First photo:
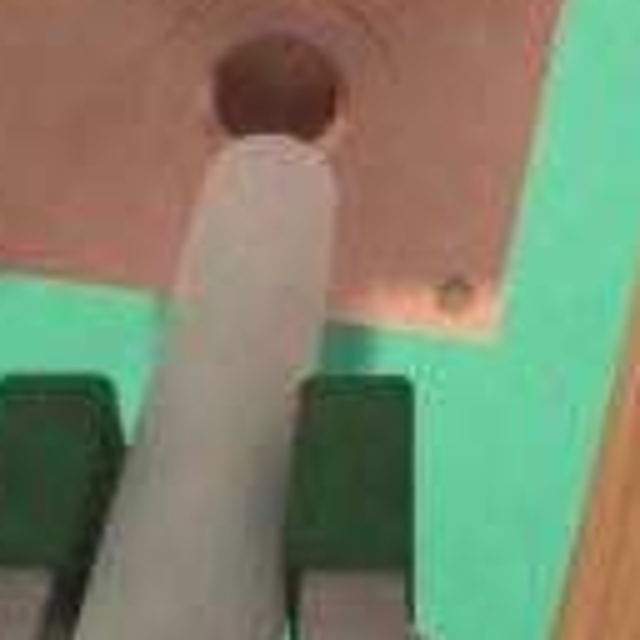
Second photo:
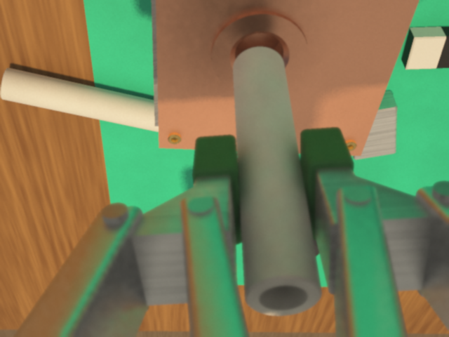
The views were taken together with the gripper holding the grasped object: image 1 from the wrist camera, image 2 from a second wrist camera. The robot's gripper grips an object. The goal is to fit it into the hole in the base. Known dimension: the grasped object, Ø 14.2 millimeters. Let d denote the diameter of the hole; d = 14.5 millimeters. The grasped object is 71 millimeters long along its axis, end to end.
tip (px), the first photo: (270, 192)
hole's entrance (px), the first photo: (273, 104)
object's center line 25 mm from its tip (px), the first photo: (237, 354)
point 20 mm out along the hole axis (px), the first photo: (250, 208)
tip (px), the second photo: (258, 68)
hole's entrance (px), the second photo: (259, 57)
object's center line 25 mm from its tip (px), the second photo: (265, 130)
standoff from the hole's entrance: 11.0 mm
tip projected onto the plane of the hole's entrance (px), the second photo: (256, 45)
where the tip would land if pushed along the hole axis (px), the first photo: (281, 136)
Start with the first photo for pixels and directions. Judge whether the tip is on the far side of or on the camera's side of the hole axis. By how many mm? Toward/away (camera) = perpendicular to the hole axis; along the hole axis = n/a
3.8 mm to the far side
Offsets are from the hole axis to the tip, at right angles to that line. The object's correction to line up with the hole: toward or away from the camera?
Toward
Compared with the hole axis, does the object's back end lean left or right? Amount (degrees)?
0 degrees
